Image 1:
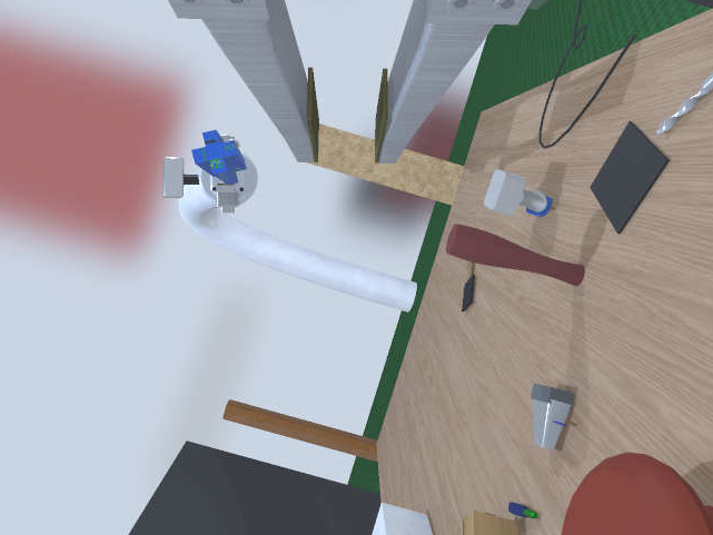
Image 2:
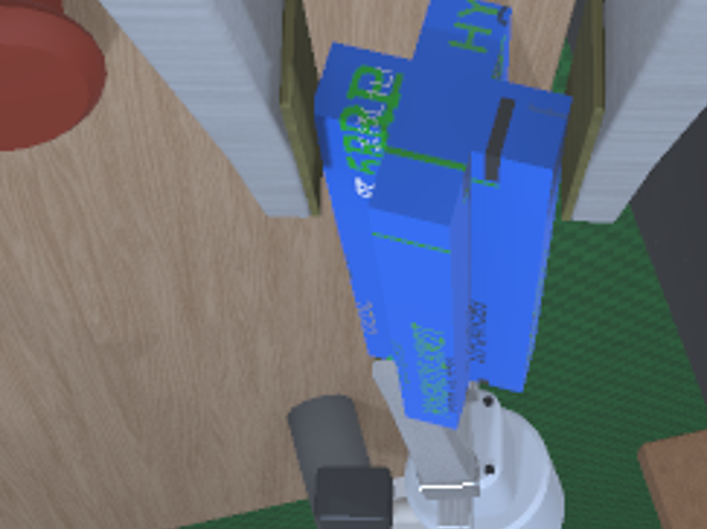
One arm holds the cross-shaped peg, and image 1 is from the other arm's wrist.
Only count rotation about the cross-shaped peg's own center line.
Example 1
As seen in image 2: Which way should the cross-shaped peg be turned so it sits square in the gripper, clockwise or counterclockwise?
Counterclockwise
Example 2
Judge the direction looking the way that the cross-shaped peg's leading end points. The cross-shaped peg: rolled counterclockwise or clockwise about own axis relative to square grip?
Clockwise
